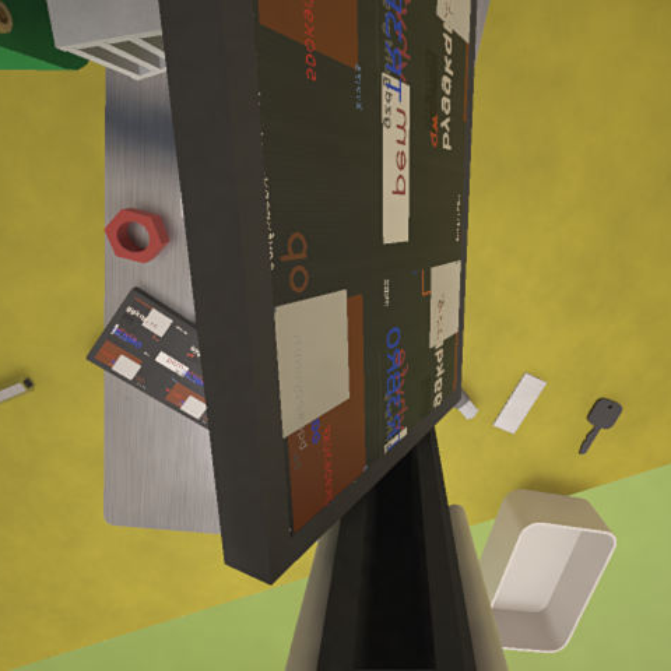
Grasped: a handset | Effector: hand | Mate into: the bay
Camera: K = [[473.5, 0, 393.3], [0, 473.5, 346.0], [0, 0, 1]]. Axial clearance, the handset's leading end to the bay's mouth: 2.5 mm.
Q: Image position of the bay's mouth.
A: [394, 485]
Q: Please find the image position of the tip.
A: [378, 461]
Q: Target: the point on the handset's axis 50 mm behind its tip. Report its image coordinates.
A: [375, 180]
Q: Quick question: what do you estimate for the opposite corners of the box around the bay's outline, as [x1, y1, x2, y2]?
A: [352, 403, 436, 669]
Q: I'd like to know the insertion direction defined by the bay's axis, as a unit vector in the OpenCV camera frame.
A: [0.00, 0.95, 0.32]
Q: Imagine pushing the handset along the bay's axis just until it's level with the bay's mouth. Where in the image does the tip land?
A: [378, 472]
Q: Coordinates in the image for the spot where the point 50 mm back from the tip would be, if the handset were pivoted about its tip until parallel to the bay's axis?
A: [375, 179]
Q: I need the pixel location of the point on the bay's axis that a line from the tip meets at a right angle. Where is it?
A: [394, 473]
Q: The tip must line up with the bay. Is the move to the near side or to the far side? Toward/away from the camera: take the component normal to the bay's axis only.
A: near side
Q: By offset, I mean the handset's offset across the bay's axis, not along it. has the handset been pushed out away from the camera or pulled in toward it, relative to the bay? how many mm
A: pushed out away from the camera, 4.1 mm
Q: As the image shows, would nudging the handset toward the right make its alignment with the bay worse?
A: No
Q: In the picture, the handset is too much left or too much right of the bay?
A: Too much left
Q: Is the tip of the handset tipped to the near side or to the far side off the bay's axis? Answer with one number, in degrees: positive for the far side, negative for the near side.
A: -3
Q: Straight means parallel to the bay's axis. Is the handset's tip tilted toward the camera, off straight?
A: Yes.
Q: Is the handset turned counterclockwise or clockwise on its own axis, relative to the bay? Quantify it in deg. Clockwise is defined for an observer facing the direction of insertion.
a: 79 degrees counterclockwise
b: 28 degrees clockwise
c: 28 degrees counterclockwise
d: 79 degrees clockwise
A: b
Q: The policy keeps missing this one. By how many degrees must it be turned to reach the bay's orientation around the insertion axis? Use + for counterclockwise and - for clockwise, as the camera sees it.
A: 28°
